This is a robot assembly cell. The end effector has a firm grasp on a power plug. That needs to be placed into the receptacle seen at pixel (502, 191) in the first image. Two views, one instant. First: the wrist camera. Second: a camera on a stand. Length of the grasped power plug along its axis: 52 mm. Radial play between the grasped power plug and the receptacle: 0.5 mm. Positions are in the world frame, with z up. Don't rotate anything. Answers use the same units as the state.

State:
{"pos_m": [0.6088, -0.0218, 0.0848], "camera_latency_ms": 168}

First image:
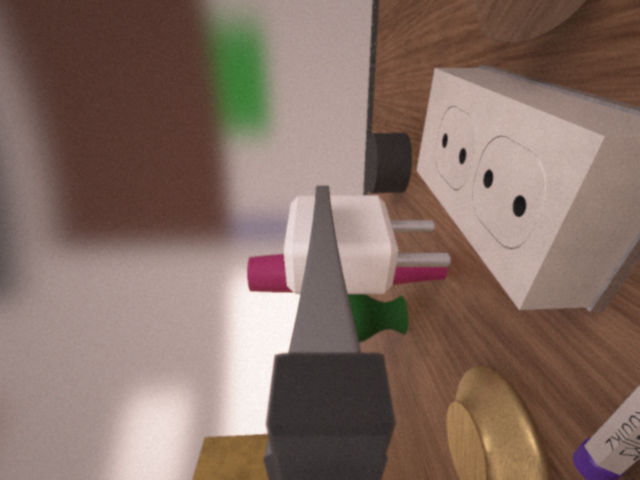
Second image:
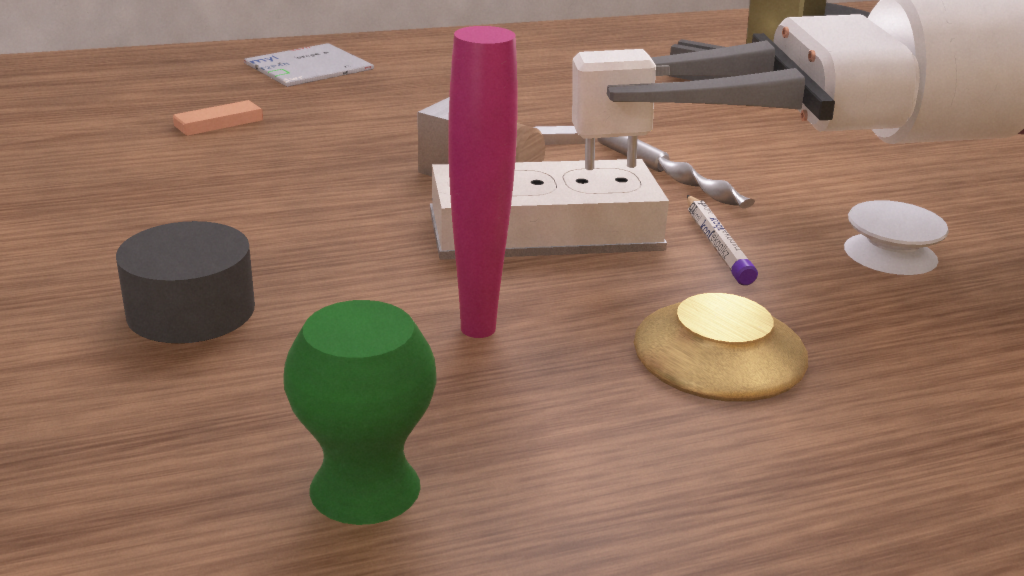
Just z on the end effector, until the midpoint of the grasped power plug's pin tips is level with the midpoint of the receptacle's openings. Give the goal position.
[0.6088, -0.0218, 0.0700]
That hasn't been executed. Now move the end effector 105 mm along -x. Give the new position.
[0.5038, -0.0218, 0.0848]
